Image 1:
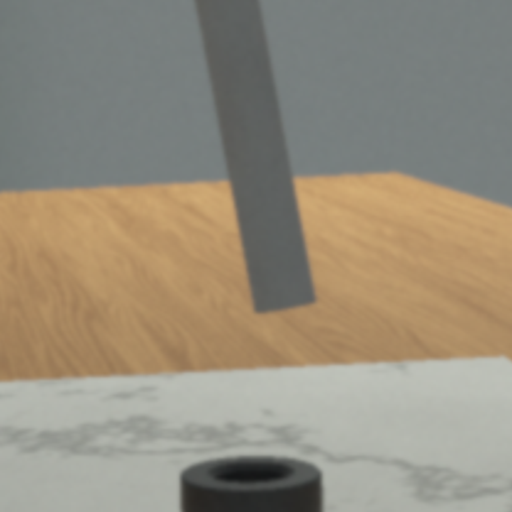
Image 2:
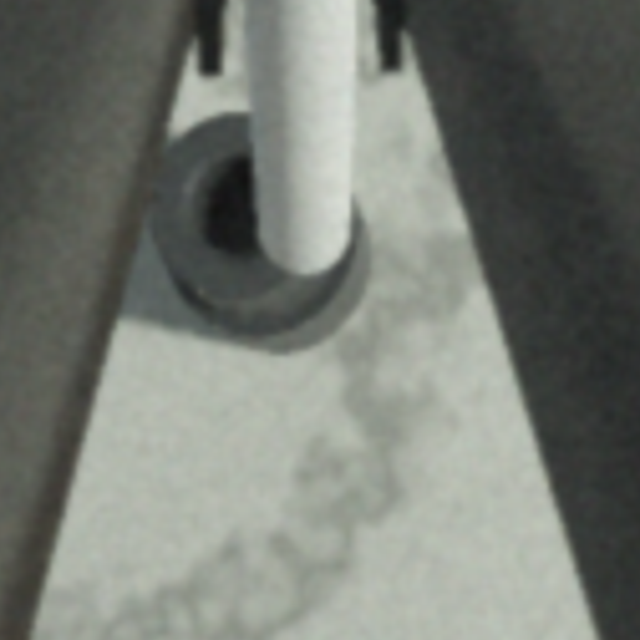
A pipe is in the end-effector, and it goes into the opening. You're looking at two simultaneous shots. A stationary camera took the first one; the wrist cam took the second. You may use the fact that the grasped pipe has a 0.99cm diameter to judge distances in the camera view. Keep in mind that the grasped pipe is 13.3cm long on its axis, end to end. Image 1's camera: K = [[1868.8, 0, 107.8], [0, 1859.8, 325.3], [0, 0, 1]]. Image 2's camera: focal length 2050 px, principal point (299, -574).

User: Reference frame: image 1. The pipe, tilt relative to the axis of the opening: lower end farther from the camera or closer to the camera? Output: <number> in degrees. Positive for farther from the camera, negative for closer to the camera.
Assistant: -6
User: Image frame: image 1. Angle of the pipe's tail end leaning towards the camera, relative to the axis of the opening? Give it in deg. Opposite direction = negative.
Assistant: -6
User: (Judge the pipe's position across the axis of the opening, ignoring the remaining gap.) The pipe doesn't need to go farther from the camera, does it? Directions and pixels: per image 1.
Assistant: No, it doesn't.
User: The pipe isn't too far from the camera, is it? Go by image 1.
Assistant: Yes, it is.
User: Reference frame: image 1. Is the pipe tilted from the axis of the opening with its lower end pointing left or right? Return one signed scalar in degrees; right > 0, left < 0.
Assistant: 9
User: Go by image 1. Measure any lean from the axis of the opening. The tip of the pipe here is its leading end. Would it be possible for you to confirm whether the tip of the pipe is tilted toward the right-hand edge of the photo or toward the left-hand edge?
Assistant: It is tilted toward the right-hand edge.
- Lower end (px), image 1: (285, 307)
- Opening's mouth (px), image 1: (250, 472)
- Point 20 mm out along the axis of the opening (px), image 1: (246, 344)
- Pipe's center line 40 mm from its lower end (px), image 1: (237, 56)
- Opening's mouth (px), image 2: (236, 202)
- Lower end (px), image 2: (304, 226)
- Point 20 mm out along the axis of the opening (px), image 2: (212, 174)
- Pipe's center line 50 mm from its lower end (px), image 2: (300, 52)
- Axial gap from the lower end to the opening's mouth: 23.6 mm
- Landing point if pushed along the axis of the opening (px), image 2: (325, 256)
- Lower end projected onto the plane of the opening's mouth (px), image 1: (289, 454)
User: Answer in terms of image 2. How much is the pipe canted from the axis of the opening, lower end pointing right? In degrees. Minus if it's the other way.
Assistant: -6
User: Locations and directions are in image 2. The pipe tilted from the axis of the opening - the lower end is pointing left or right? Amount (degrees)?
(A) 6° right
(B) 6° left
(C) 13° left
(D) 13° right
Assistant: B
